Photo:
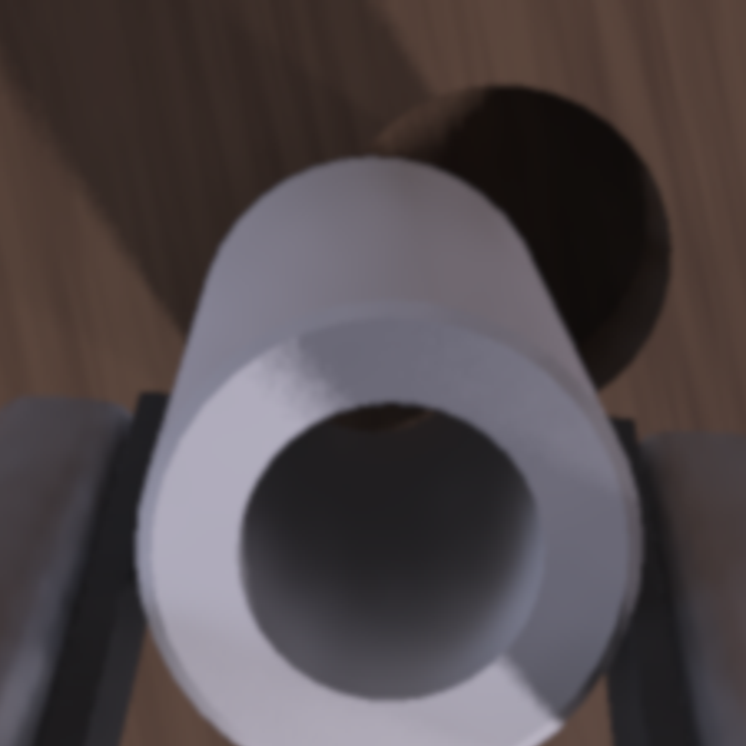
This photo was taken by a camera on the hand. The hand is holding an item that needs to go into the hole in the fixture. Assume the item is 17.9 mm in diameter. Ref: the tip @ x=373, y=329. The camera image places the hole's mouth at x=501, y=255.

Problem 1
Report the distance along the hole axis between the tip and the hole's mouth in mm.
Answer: Can't tell exactly when looking along the axis: about 0 to 7 mm. A side view would help.
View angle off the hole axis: 7°
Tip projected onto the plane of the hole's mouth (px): x=374, y=319

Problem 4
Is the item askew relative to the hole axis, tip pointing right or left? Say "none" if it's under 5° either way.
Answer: none
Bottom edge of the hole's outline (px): x=502, y=423

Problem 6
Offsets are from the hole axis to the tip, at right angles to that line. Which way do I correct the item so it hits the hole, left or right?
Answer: right

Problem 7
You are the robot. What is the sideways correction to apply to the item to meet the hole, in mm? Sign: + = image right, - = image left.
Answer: +6.8 mm
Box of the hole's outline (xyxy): [330, 84, 671, 422]
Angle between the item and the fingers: 10°

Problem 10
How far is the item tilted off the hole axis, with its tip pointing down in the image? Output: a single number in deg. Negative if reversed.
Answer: 0

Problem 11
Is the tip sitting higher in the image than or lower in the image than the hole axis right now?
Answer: Lower
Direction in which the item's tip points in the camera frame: [-0.09, -0.16, 0.98]
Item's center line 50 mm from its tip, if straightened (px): x=362, y=531
